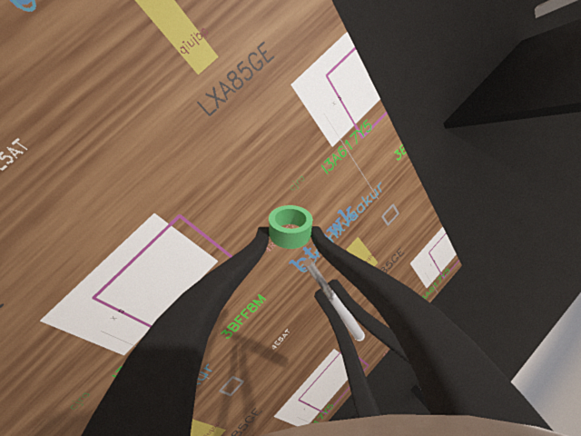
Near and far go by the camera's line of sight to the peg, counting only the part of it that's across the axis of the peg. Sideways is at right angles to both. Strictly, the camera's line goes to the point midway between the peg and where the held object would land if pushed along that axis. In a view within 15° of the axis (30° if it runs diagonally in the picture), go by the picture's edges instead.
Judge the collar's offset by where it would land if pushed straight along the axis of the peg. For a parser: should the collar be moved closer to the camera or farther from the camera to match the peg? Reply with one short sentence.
It should be moved closer to the camera.
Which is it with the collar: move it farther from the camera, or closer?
Move it closer to the camera, 2 mm.
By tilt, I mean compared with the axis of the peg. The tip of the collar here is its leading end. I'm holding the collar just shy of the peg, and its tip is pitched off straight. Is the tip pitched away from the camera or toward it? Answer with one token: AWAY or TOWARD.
AWAY
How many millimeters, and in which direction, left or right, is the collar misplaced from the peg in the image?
1 mm, right
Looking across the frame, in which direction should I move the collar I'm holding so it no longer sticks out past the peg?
To the left.
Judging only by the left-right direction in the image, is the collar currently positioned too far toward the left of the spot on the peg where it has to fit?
No
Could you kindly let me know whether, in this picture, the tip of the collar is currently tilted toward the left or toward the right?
The tip is tilted toward the left.
